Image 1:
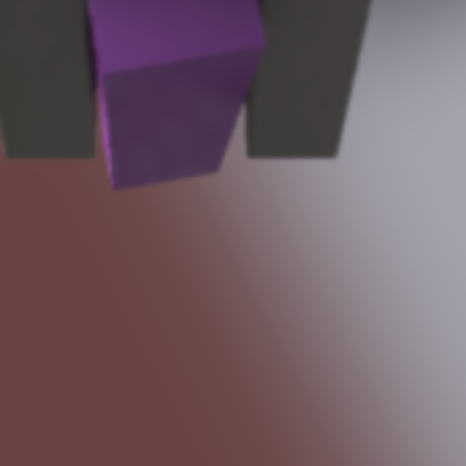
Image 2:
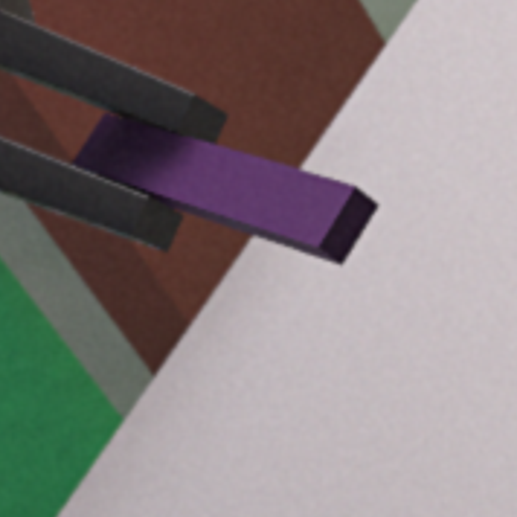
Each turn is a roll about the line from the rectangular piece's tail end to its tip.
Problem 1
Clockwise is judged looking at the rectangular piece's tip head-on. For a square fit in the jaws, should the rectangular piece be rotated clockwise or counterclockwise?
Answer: Counterclockwise
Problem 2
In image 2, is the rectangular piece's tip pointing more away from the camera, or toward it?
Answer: Toward
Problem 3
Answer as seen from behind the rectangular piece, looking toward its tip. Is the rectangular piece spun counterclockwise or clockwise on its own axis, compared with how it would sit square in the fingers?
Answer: Counterclockwise
